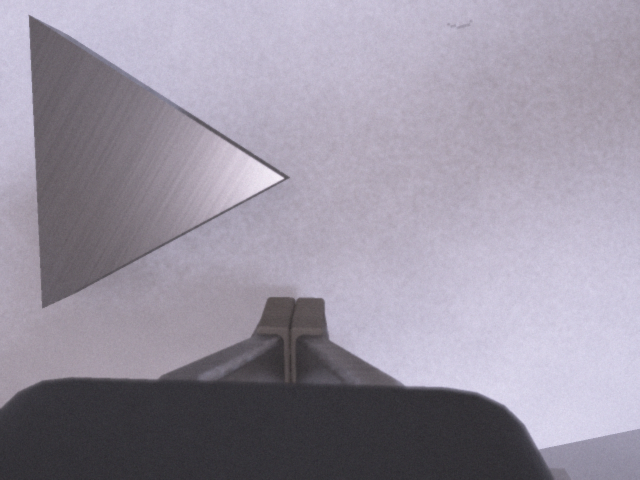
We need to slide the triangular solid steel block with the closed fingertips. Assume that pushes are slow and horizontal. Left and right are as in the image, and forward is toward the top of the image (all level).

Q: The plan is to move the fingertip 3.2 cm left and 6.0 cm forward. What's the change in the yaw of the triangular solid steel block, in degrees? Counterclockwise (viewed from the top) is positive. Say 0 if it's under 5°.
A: 56

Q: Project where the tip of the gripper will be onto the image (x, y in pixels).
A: (165, 94)

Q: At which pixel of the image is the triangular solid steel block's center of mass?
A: (131, 172)

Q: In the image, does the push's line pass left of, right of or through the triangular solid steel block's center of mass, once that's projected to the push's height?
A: Right of it

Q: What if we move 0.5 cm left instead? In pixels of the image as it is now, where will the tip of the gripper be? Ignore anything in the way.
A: (276, 329)
